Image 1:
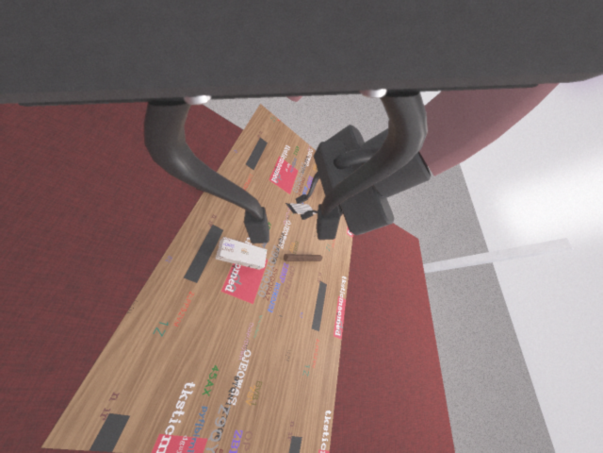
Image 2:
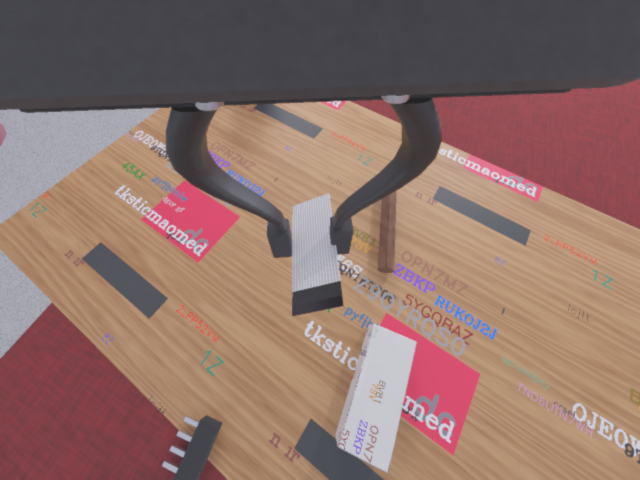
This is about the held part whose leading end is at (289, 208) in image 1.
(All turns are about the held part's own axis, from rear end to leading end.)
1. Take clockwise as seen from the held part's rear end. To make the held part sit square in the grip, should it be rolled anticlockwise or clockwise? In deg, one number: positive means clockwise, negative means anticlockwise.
-23

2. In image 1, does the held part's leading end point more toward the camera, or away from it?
Toward
